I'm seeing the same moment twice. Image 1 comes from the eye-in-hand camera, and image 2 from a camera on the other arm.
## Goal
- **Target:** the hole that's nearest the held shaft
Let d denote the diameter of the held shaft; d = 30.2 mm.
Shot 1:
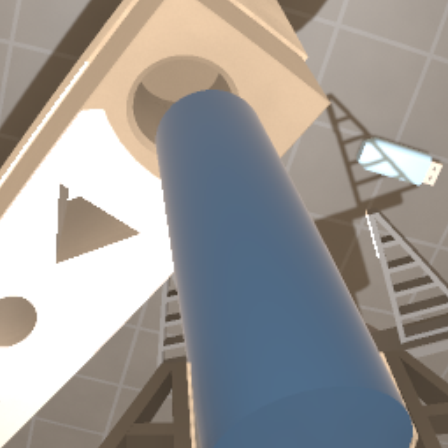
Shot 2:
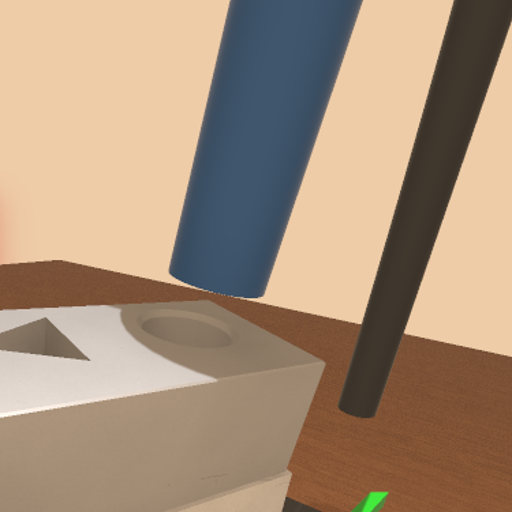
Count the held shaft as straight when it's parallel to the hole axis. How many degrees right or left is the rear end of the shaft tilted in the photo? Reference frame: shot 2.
3° right.
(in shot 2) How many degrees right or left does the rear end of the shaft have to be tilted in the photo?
3° left.
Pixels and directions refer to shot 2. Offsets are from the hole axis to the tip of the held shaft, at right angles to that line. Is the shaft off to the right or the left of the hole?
It's off to the right.
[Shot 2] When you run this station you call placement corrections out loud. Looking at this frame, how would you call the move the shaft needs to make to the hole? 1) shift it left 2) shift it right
1
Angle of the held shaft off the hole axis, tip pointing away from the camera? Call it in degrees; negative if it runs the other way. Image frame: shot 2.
-2
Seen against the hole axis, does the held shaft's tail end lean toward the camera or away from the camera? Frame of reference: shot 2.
away
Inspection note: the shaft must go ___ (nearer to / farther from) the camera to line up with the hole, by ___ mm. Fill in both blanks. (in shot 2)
Farther from, 3.5 mm
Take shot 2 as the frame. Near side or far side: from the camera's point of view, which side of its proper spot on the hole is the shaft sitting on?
Near side
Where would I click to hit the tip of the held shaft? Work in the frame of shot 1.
(209, 140)
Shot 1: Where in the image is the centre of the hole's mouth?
(183, 109)
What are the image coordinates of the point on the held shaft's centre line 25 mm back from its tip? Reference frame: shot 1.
(223, 181)
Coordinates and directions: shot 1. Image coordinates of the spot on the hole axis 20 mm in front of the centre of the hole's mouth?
(186, 138)
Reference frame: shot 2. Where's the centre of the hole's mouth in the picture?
(187, 326)
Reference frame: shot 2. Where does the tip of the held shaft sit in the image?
(216, 281)
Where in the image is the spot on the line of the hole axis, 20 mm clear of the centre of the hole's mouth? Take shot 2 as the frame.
(199, 266)
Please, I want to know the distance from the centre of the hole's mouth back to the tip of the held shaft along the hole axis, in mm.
17.1 mm
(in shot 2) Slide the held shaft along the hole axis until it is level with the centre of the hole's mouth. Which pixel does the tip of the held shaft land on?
(204, 333)
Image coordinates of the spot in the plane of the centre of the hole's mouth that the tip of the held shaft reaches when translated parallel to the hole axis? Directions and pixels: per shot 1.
(205, 115)
